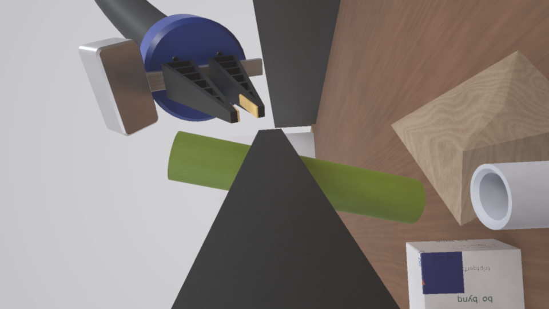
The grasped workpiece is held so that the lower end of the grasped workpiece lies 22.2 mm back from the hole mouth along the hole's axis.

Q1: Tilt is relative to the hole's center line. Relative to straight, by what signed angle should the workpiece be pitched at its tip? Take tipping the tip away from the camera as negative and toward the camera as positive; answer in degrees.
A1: +12°
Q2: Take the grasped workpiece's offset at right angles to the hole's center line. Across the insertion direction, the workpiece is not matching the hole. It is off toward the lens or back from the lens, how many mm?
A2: Back from the lens, 1.5 mm.
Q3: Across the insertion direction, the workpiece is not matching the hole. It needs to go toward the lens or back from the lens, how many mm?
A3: Toward the lens, 1.5 mm.
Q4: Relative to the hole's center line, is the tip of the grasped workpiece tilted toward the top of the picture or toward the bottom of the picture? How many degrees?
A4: down, 12 degrees
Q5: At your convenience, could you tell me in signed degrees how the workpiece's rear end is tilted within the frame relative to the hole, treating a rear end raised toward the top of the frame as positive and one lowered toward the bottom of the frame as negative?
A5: +12°
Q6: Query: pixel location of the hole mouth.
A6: [489, 196]
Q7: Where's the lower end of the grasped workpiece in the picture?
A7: [411, 201]
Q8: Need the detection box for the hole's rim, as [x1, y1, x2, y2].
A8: [475, 172, 505, 220]
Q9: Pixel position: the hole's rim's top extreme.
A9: [485, 172]
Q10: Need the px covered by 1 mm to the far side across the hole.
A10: 2.1
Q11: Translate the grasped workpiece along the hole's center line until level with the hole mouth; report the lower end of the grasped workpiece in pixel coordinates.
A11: [486, 198]
